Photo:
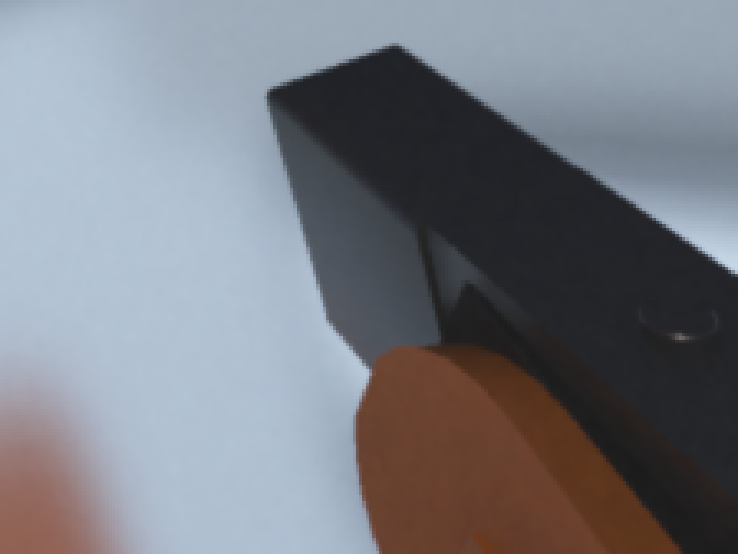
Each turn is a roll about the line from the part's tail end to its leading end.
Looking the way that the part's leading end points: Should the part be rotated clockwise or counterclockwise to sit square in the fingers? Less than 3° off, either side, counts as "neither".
Clockwise
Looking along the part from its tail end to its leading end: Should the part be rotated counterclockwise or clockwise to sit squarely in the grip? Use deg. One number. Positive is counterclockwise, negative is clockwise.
-19.4
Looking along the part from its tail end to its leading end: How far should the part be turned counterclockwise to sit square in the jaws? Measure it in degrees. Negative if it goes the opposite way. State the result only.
-19.4
